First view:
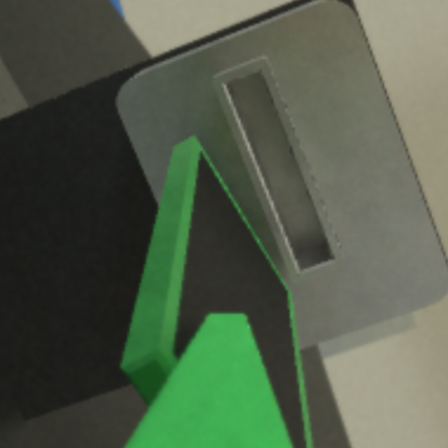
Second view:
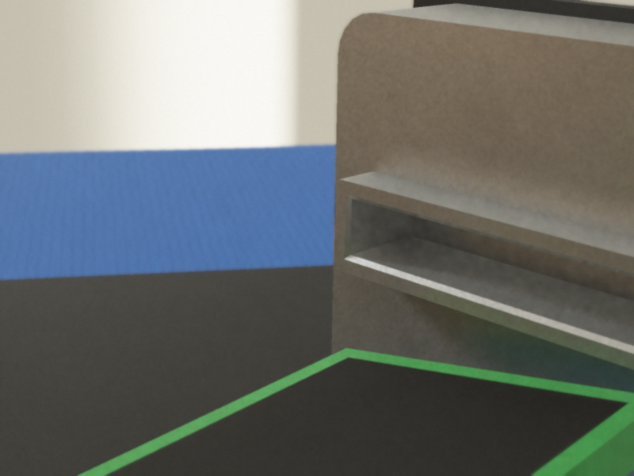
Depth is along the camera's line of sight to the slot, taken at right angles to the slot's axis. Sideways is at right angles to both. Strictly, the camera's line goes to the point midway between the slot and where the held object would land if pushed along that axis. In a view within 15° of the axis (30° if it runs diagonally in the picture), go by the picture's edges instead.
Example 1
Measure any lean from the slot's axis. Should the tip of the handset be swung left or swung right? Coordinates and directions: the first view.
It should be swung right.
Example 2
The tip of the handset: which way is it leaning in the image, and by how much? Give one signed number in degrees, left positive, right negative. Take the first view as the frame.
2°
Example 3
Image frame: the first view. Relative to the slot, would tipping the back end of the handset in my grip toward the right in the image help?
No
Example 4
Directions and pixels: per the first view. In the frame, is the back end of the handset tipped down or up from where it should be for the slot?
down
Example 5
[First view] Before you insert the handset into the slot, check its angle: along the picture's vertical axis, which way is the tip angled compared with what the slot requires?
Up
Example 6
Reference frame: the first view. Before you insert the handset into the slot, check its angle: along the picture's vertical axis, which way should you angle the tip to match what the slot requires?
Down
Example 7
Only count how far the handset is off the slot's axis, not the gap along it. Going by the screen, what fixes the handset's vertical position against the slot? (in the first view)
Bring it higher
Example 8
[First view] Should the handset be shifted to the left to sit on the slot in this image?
No
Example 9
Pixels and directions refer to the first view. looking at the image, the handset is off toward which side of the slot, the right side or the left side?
the left side
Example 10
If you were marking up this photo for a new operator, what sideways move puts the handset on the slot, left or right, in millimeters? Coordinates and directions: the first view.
Right, 14 mm
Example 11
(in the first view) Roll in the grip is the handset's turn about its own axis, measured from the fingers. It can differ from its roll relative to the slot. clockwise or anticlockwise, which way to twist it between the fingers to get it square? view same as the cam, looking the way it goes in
clockwise
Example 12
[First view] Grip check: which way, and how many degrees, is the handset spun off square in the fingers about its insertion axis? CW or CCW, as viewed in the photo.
CCW 30°
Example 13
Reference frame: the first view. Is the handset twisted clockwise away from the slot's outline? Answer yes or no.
No
